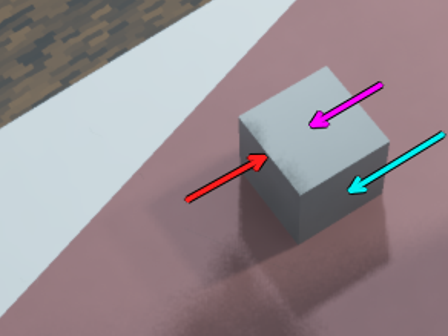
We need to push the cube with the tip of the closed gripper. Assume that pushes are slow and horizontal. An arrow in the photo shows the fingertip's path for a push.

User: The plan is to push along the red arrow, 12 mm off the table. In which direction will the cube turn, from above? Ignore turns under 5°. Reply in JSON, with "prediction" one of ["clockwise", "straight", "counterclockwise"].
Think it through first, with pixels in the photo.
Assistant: The push goes from (187, 199) to (263, 157).
In the photo, it goes mostly right.
The center of mass is at (312, 156). Projected to the push's height, it's at (311, 172).
The push's line passes above the center of mass.
Pushing right, above the center of mass, turns it clockwise.
Answer: {"prediction": "clockwise"}
